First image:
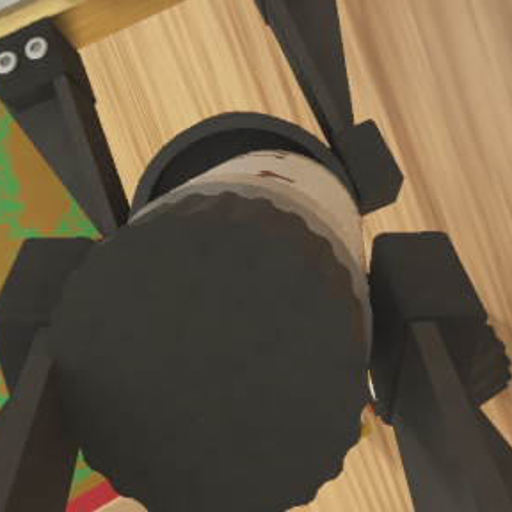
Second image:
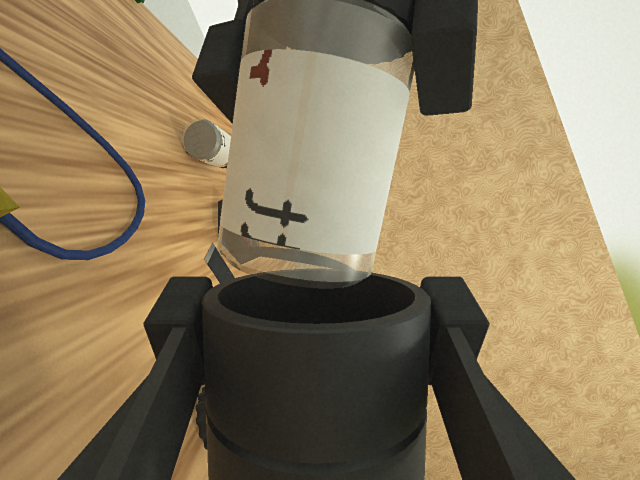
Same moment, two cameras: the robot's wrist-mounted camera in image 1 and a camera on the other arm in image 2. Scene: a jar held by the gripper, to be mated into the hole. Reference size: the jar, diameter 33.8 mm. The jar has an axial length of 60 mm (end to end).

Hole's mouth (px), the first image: (245, 230)
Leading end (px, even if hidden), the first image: (273, 235)
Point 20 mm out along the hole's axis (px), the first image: (247, 255)
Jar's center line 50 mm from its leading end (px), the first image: (219, 335)
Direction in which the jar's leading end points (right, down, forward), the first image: [0.20, -0.11, 0.97]
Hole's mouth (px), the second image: (316, 289)
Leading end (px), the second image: (294, 264)
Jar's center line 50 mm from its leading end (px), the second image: (336, 21)
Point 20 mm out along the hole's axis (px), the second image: (316, 197)
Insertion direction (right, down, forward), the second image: [0.00, 0.99, 0.11]
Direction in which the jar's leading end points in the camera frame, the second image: [-0.18, 0.97, 0.17]
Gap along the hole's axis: 5.2 mm
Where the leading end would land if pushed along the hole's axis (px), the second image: (294, 287)
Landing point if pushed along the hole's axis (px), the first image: (271, 230)
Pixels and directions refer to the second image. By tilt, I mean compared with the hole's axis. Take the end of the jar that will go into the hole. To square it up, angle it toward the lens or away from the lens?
Toward the lens
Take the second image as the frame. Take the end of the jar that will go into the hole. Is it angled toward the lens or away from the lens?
Away from the lens
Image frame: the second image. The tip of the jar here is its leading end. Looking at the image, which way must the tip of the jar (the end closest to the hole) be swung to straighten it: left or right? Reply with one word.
right
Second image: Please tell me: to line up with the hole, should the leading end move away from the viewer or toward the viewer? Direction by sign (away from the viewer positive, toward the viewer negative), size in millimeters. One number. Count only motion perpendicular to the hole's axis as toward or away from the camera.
-2.3
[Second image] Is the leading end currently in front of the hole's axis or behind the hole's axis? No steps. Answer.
Behind
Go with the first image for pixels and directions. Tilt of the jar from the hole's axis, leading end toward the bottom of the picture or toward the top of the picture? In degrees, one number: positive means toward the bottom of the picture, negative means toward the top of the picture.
-1
